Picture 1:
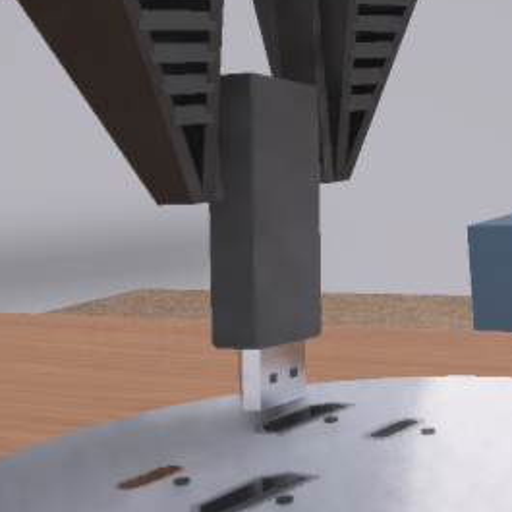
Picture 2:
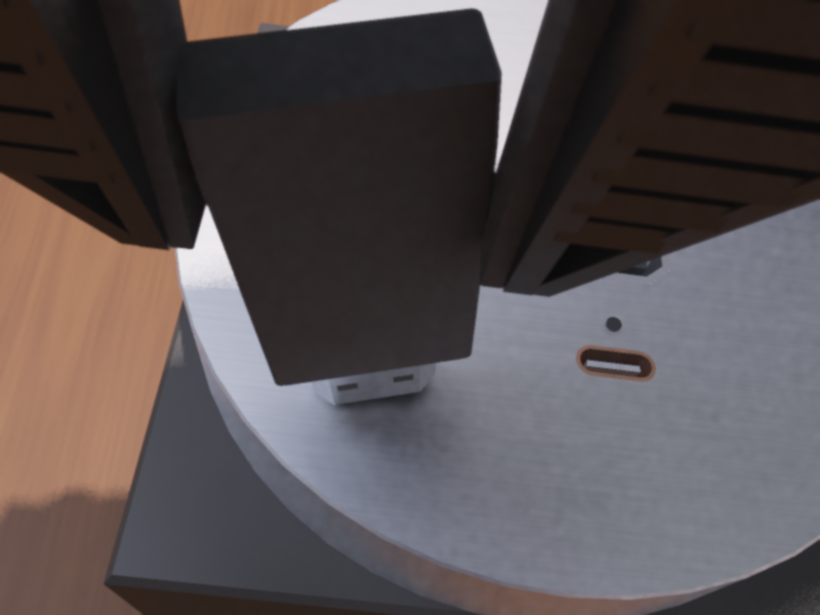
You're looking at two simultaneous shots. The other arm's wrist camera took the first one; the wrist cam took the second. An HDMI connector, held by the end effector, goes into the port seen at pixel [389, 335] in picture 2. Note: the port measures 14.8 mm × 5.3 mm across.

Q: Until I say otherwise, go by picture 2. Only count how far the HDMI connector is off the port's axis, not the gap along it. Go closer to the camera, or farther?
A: Farther.
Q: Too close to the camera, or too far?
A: Too close.
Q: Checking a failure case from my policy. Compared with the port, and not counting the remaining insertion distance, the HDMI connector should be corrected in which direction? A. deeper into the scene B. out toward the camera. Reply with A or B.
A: A
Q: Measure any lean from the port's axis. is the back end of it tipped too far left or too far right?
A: left
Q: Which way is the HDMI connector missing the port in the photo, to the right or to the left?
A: It's missing it to the left.
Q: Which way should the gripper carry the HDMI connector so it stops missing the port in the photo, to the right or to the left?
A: It should carry it to the right.
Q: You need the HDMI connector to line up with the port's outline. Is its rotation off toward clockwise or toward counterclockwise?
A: It's off toward counterclockwise.
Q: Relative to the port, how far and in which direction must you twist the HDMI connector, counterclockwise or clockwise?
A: Twist it 14° clockwise.
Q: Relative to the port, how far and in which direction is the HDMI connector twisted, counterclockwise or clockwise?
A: It's twisted 14° counterclockwise.
